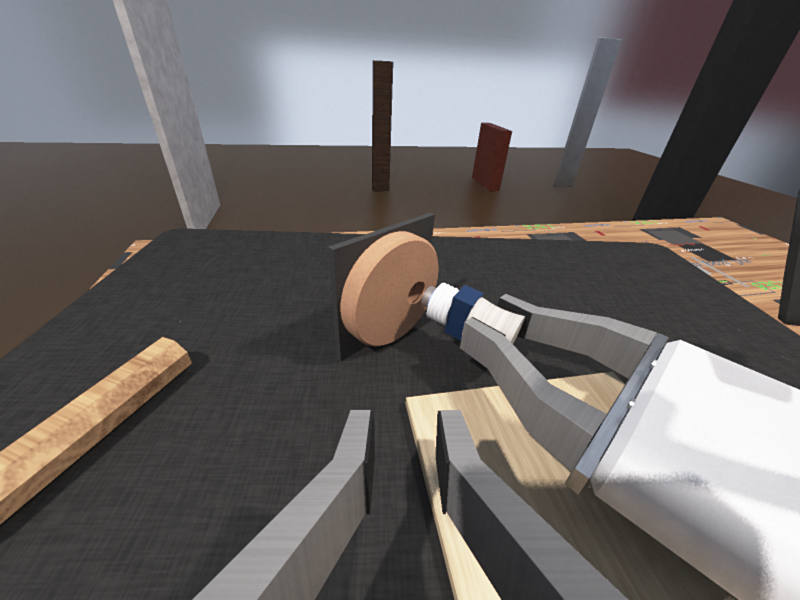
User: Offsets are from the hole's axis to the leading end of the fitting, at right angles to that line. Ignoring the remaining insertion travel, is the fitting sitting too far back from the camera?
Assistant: Yes.
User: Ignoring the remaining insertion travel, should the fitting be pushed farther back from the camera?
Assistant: No.
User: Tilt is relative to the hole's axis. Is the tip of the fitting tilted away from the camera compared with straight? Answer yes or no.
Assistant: no
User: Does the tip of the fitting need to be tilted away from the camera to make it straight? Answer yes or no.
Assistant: yes
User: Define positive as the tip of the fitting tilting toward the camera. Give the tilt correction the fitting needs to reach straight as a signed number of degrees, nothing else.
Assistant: -11.4
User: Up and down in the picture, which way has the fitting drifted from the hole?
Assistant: Up
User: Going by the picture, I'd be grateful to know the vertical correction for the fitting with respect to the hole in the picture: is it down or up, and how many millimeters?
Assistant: Down, 1.6 mm
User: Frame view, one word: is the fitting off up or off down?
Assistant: up
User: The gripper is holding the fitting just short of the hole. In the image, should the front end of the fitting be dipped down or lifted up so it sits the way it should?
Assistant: up
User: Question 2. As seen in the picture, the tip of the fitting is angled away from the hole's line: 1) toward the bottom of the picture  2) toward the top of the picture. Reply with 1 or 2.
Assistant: 1
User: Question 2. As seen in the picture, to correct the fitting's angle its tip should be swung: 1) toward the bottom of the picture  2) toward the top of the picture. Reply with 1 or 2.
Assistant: 2
